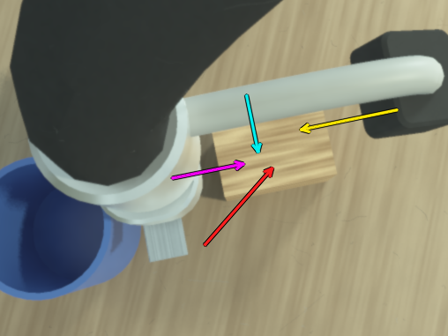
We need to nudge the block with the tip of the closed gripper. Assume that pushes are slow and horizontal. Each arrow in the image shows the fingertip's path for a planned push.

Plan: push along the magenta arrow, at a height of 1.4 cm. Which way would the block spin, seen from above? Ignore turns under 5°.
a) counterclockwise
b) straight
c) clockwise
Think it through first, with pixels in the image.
The push goes from (172, 178) to (243, 164).
In the image, it goes mostly right.
The center of mass is at (272, 156).
The push's line passes through the center of mass.
Pushing right, through the center of mass, slides it with almost no turn.
Answer: b
